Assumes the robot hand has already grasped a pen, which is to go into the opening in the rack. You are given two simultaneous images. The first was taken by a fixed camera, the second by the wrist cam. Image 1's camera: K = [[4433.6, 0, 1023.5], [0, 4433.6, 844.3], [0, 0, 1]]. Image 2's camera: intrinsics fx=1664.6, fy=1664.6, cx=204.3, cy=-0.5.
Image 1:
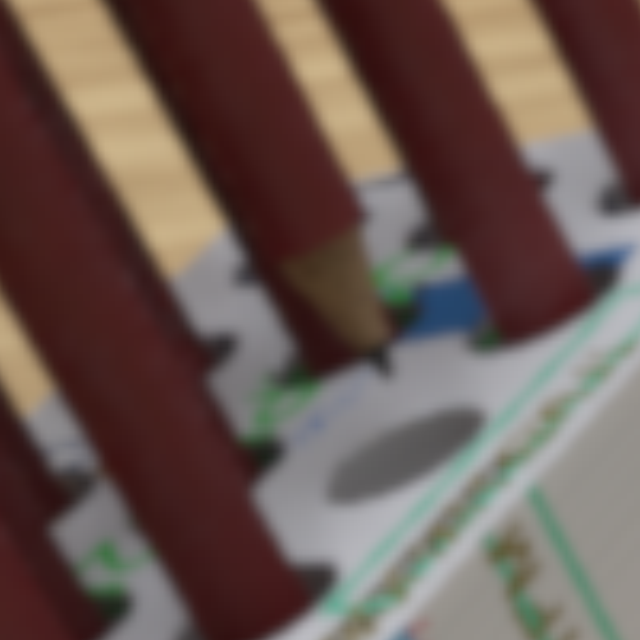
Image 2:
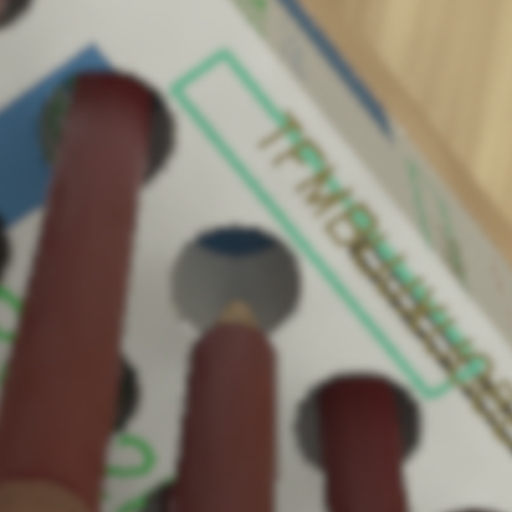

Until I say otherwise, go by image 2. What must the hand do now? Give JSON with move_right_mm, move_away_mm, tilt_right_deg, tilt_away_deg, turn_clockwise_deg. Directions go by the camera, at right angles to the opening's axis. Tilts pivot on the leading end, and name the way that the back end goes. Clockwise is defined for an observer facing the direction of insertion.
{"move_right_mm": -0.2, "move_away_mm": 2.0, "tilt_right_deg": 2, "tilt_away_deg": 1, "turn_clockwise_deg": 0}
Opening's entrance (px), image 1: [404, 452]
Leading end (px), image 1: [389, 377]
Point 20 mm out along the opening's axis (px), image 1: [294, 252]
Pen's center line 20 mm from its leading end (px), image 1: [281, 169]
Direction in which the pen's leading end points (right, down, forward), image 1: [0.39, 0.81, 0.43]
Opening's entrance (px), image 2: [236, 285]
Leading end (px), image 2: [237, 298]
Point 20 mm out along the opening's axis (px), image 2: [235, 380]
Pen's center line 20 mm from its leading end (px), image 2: [231, 394]
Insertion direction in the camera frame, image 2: [0.02, -0.33, 0.94]
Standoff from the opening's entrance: 6.5 mm
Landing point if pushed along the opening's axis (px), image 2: [237, 270]
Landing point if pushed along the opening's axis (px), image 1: [424, 441]
